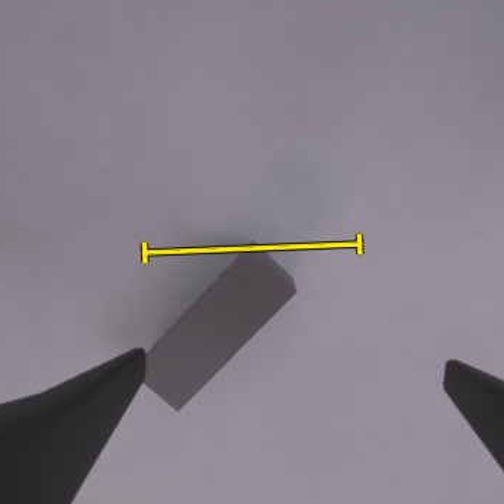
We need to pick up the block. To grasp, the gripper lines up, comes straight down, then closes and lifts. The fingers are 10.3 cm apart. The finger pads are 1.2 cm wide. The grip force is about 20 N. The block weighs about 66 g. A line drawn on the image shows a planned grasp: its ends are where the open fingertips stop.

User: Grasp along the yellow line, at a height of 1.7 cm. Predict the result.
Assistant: It slips out as the fingers close.
